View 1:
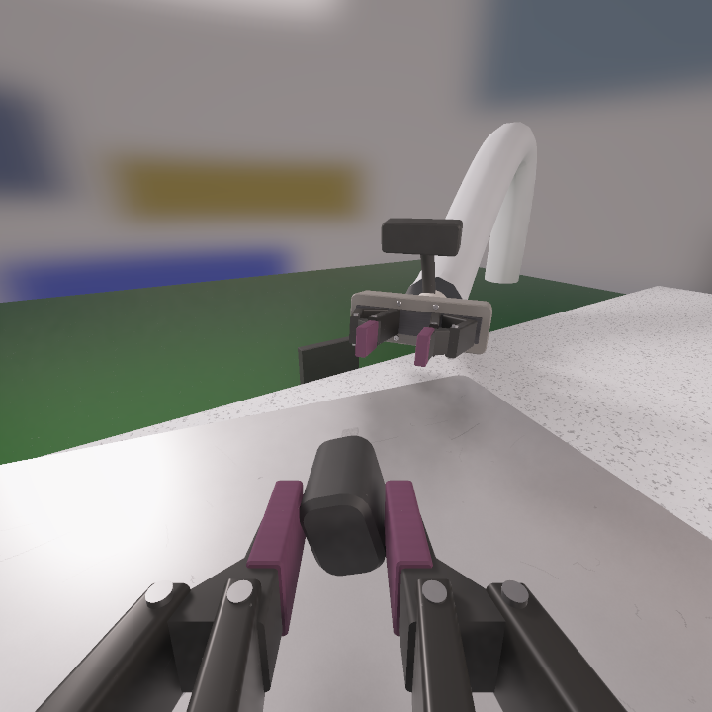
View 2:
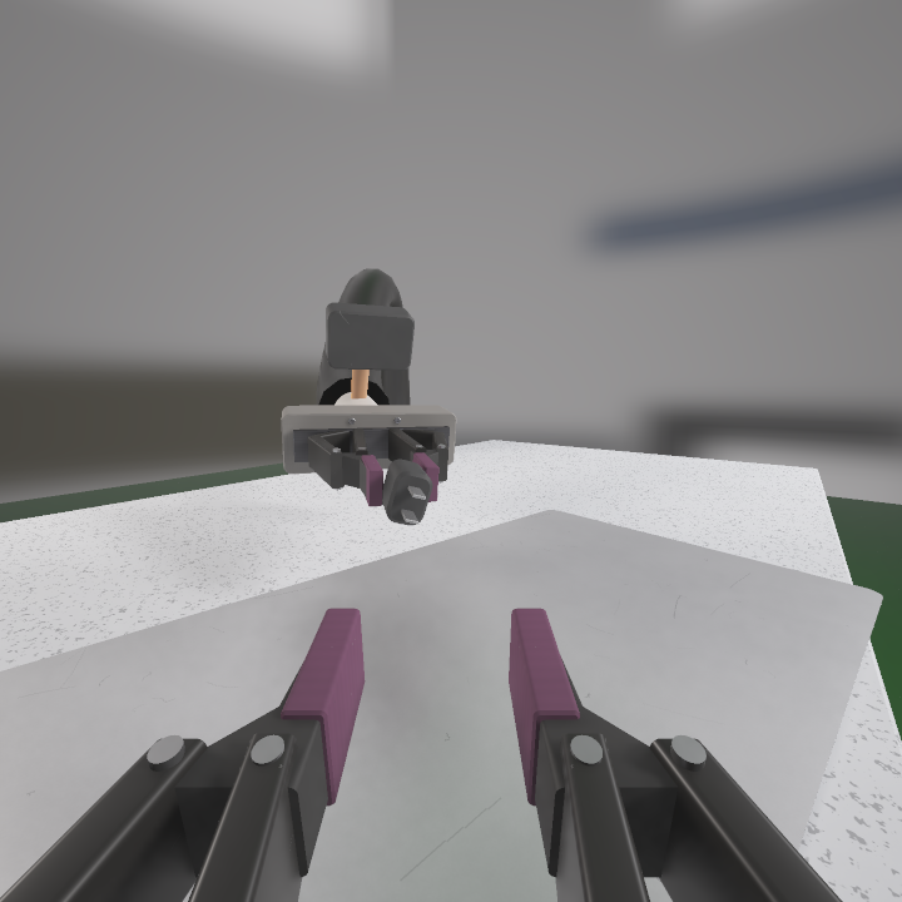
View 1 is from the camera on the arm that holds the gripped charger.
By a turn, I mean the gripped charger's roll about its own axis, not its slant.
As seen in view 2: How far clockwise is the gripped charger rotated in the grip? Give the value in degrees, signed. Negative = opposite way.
16
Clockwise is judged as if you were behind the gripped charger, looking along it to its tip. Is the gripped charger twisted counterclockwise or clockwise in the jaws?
Counterclockwise
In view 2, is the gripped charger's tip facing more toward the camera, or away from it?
Toward
